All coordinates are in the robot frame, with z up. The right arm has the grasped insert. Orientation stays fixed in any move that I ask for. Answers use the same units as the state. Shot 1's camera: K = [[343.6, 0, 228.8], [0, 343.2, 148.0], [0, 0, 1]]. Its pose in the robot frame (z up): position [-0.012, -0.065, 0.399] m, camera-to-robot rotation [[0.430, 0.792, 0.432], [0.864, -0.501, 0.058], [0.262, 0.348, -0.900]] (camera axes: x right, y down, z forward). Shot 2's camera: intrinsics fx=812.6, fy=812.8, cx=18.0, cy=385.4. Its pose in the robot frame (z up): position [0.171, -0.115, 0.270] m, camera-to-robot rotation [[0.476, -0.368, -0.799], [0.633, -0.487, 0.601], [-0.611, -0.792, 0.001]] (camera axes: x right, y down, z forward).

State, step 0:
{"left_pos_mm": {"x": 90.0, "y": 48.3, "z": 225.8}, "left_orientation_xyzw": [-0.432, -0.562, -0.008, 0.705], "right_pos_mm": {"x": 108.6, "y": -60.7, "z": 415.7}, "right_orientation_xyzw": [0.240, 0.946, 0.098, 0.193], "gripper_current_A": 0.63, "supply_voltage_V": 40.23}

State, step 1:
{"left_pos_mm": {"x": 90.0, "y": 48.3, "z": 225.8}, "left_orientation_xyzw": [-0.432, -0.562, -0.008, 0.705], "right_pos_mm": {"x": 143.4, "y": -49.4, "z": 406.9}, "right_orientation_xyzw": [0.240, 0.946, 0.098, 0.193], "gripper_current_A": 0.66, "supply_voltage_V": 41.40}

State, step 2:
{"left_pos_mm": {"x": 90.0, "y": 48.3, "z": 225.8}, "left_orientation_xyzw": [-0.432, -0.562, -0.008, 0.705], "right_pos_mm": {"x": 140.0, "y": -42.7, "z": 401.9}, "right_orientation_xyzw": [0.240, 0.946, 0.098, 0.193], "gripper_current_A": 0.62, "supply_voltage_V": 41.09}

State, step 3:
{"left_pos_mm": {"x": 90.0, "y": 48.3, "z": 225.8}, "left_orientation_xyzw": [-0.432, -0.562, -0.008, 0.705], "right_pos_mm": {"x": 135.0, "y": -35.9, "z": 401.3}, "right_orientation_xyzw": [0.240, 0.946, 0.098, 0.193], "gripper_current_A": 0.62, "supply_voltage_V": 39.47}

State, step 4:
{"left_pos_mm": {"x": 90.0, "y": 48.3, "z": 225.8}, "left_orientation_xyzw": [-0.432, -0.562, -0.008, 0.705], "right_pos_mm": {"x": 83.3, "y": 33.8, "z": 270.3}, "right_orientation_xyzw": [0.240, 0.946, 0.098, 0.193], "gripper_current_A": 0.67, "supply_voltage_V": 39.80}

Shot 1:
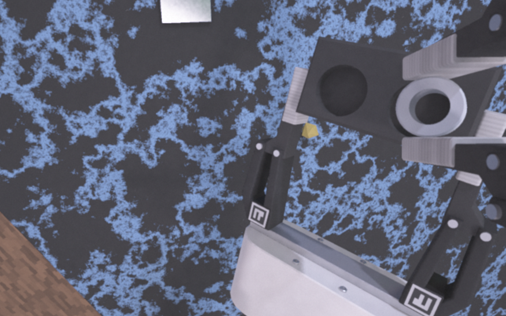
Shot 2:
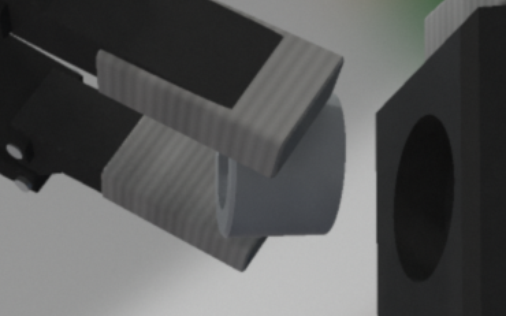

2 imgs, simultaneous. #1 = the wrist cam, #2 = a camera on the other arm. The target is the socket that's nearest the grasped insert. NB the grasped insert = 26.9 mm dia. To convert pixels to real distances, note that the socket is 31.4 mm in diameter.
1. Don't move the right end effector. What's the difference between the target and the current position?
{"x": 0.0, "y": 0.0, "z": 0.0}

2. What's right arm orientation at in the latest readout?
[0.240, 0.946, 0.098, 0.193]

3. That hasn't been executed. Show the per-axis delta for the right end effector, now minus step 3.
{"x": -51.7, "y": 69.7, "z": -131.0}
